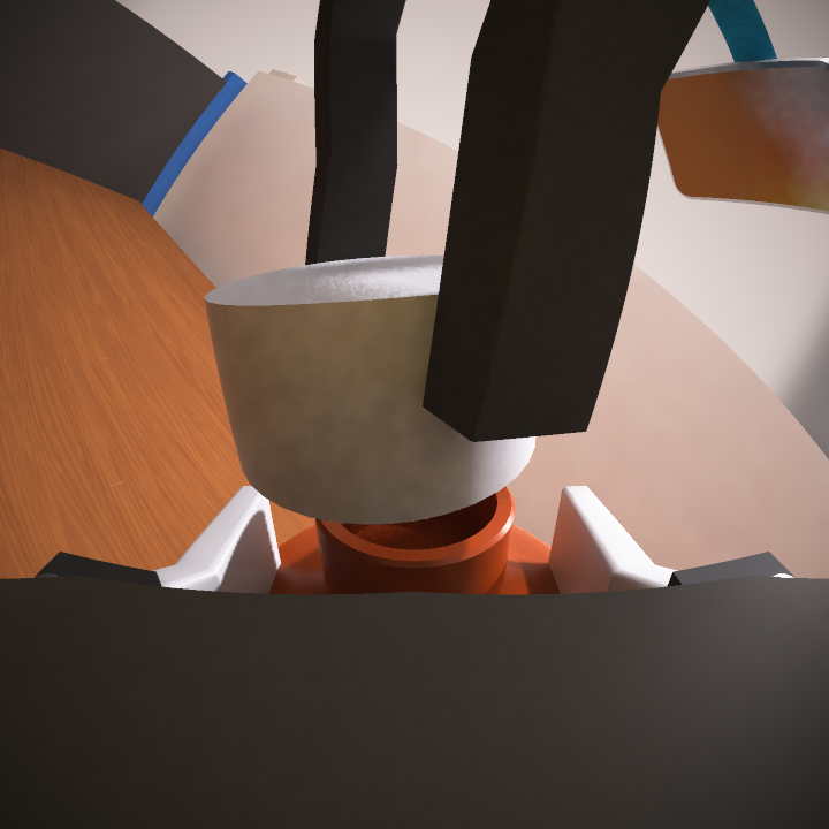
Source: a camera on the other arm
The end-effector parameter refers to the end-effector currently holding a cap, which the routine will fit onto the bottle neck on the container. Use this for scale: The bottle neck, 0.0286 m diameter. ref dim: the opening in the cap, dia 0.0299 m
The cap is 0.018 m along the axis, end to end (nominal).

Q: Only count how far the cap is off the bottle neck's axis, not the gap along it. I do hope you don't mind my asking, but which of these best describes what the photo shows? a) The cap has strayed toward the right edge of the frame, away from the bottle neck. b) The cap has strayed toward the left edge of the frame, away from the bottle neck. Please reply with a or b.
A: b

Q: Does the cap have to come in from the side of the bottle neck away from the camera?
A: No

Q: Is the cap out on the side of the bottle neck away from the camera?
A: No

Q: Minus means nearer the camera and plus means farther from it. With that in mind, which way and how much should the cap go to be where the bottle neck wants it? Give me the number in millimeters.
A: +5.1 mm

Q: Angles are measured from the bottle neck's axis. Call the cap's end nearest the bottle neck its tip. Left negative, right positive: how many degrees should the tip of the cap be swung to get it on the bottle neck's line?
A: -2°

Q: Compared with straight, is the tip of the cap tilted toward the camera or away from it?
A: The tip is tilted 3° away from the camera.

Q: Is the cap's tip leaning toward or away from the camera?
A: It's leaning away from the camera.

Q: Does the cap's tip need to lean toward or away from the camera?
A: It needs to lean toward the camera.
